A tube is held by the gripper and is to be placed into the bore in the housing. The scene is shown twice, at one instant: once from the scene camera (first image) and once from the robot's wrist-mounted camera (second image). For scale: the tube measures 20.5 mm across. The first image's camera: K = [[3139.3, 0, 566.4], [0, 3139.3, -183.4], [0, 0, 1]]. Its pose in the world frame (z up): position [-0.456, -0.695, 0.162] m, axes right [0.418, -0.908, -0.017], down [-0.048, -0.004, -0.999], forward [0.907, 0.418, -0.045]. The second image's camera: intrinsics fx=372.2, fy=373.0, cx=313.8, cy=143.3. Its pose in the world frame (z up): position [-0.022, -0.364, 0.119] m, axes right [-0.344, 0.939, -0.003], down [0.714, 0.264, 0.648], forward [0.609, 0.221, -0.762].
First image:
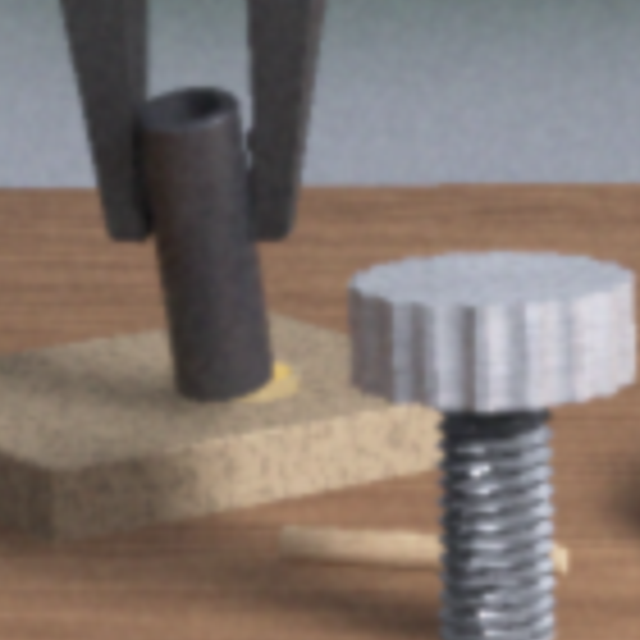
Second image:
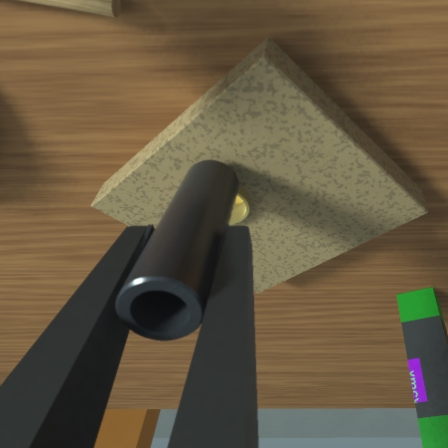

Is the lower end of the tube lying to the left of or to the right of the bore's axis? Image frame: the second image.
Left
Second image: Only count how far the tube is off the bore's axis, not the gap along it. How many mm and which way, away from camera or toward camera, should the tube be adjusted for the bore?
16.4 mm away from the camera.
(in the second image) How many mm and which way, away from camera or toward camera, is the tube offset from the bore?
16.4 mm toward the camera.
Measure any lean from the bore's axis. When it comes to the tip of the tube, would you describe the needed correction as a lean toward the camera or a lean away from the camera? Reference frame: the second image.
Toward
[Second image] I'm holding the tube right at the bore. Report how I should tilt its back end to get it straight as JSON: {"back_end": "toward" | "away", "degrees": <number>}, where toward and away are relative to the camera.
{"back_end": "away", "degrees": 17}
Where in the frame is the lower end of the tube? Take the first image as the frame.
[225, 377]
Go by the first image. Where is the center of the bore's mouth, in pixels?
[242, 373]
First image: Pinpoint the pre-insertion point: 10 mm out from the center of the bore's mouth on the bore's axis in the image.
[241, 326]
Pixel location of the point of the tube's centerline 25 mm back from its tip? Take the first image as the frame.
[209, 267]
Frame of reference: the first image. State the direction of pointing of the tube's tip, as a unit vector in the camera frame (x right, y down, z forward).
[0.09, 0.94, 0.32]
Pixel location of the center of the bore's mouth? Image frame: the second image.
[220, 206]
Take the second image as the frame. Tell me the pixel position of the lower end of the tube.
[212, 183]
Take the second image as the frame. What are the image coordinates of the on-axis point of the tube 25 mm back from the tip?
[196, 222]
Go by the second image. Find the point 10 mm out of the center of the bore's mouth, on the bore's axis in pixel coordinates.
[215, 226]
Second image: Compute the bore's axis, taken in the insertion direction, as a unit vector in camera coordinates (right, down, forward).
[0.00, -0.65, 0.76]
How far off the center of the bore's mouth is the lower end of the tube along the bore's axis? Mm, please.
3.1 mm
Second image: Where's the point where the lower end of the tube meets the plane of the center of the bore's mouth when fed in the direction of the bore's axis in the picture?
[213, 178]
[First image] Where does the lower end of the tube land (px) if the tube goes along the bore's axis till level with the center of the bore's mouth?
[225, 392]
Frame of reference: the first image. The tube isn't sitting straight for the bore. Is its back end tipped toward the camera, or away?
Toward
